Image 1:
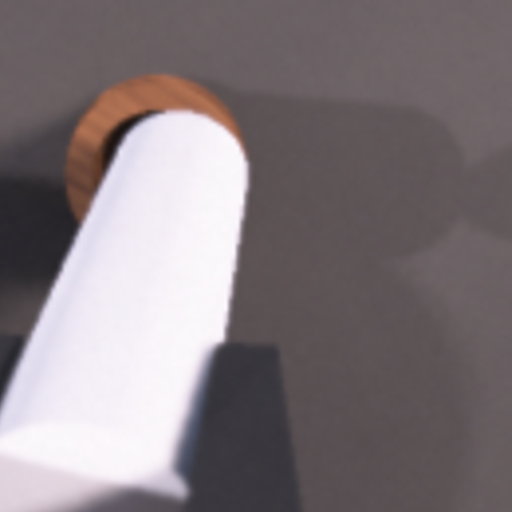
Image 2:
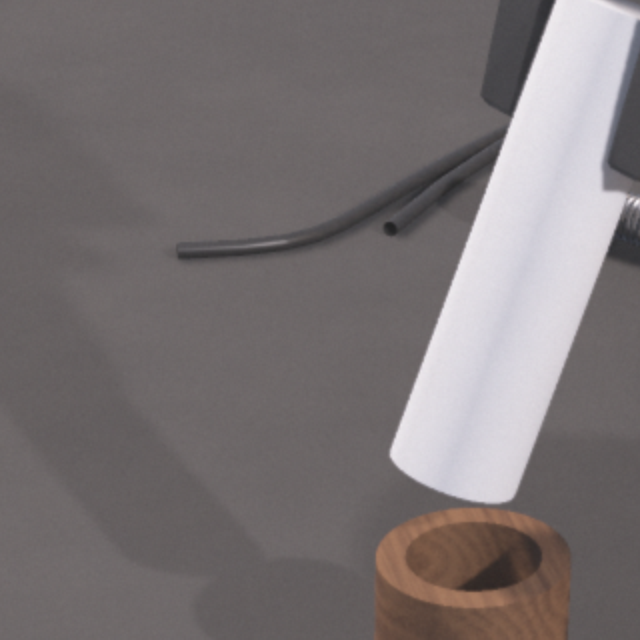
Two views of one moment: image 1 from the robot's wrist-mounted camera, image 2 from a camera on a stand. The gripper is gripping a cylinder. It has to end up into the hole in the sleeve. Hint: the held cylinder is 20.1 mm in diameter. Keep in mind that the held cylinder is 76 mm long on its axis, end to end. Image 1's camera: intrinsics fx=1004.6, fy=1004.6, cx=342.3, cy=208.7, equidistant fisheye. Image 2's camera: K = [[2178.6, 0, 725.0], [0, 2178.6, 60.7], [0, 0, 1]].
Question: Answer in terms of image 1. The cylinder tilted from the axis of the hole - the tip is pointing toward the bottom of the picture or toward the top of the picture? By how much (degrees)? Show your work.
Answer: Tip at (180, 174)
50 mm back along its center line: (127, 353)
If it were straight, that would be at (187, 211)
The difference has a component of 146.1 px toward the bottom of the picture
At about 9.42 px/mm, that's 146.1 / 9.42 = 15.5 mm
Its rear end leans asin(15.5 / 50) = 18° that way, so its tip points toward the top of the picture
=> Up, 18°

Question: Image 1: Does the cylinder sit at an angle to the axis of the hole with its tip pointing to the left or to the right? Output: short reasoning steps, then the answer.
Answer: Tip at (180, 174)
50 mm back along its center line: (127, 353)
If it were straight, that would be at (187, 211)
The difference has a component of 64.8 px to the left
At about 9.53 px/mm, that's 64.8 / 9.53 = 6.8 mm
Its rear end leans asin(6.8 / 50) = 8° that way, so its tip points to the right
=> Right

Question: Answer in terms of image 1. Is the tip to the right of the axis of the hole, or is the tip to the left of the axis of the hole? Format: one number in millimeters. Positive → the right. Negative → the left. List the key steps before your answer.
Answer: Tip at (180, 174), hole at (155, 174)
Gap along the axis ≈ 13.2 mm
Pushed straight in, it lands at (179, 168)
Its miss has a component of 24.4 px to the right
Scale that way ≈ 6.06 px/mm
Offset = 24.4 / 6.06 = 4.0 mm
=> +4.0

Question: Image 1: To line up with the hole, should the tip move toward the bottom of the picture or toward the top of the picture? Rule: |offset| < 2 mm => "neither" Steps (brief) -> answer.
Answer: Tip at (180, 174), hole at (155, 174)
Gap along the axis ≈ 13.2 mm
Pushed straight in, it lands at (179, 168)
Its miss has a component of 5.5 px toward the top of the picture
Scale that way ≈ 6.07 px/mm
Offset = 5.5 / 6.07 = 0.9 mm
=> neither
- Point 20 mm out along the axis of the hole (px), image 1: (153, 184)
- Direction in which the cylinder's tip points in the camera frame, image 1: [-0.03, -0.41, 0.91]
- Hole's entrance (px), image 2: (474, 555)
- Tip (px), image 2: (453, 472)
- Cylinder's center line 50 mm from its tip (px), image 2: (565, 170)
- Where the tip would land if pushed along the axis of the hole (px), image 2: (450, 548)

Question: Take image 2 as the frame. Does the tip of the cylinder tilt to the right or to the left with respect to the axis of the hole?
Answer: Left

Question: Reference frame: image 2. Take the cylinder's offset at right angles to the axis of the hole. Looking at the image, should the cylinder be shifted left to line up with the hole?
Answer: No
